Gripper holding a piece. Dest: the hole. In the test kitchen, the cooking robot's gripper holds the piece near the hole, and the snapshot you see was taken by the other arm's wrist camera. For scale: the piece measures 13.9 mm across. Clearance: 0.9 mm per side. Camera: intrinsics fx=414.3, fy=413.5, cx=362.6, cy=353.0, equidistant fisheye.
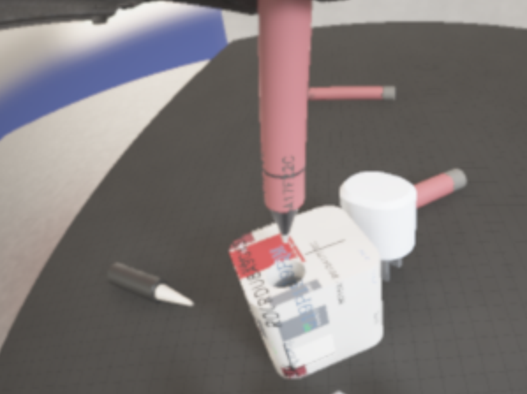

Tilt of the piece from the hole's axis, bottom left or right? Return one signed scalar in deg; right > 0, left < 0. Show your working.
Bottom at (285, 241)
50 mm back along its center line: (283, 130)
If it were straight, that would be at (258, 125)
The difference has a component of 22.1 px right
At about 3.19 px/mm, that's 22.1 / 3.19 = 6.9 mm
Its top leans asin(6.9 / 50) = 8° that way, so its bottom points left
Answer: -8

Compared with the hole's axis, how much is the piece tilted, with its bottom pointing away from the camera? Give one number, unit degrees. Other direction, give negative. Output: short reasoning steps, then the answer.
If it were straight, the piece would be seen about 53° from end-on
It's seen about 45° from end-on
Its top leans 53 - 45 = 8° toward the camera, so its bottom points away from the camera
Answer: 8

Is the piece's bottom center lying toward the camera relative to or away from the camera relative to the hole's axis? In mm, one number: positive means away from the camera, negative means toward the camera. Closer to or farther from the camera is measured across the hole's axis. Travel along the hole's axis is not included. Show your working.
Bottom at (285, 241), hole at (285, 273)
Gap along the axis ≈ 5.8 mm
Pushed straight in, it lands at (288, 252)
Its miss has a component of 19.6 px away from the camera
Scale that way ≈ 1.63 px/mm
Offset = 19.6 / 1.63 = 12.0 mm
Answer: 12.0
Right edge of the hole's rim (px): (305, 268)
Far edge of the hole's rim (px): (282, 261)
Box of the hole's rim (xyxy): [265, 260, 305, 288]
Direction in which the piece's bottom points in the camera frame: [-0.12, 0.49, 0.86]
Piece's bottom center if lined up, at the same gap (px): (282, 262)
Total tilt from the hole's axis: 12 degrees
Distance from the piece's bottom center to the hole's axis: 12.4 mm
